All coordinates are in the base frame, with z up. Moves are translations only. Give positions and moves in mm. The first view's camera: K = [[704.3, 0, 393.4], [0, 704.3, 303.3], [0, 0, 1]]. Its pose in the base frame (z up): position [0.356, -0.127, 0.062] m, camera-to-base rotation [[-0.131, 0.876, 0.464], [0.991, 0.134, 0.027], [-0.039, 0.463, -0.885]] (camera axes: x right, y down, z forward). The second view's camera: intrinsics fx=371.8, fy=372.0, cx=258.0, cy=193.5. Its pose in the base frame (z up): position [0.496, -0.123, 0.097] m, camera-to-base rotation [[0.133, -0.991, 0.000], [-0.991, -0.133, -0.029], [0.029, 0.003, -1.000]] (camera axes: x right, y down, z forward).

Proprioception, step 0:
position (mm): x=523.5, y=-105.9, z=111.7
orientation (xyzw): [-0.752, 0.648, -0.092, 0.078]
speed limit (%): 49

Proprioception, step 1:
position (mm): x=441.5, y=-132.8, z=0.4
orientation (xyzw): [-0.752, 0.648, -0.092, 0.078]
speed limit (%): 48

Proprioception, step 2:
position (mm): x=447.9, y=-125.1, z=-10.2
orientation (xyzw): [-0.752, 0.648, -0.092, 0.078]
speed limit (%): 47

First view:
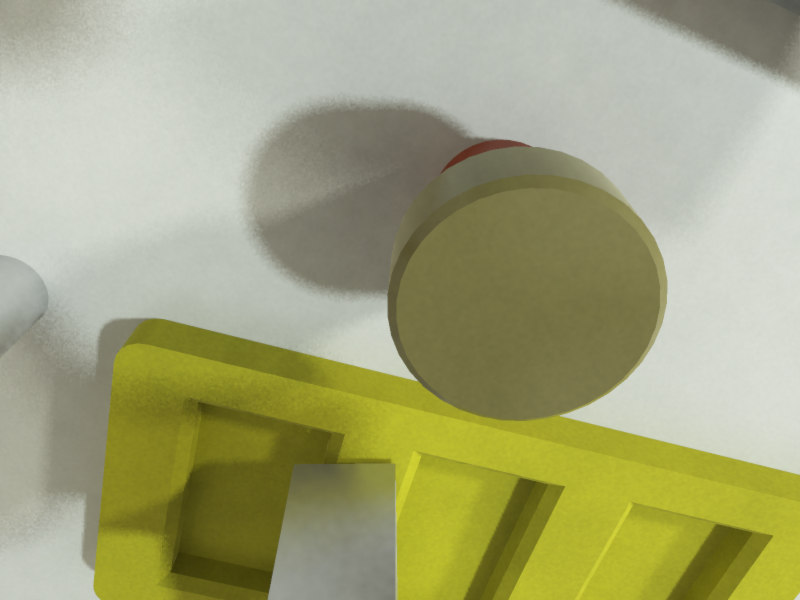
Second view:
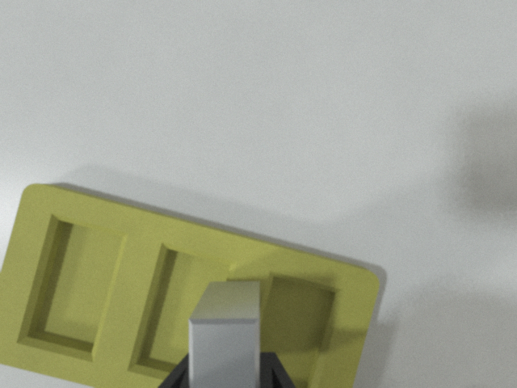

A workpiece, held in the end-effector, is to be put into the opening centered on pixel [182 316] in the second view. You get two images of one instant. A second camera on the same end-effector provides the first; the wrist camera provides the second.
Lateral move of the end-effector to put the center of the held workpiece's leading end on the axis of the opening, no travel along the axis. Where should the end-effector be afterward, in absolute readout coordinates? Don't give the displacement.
x=450.9, y=-106.9, z=-10.2
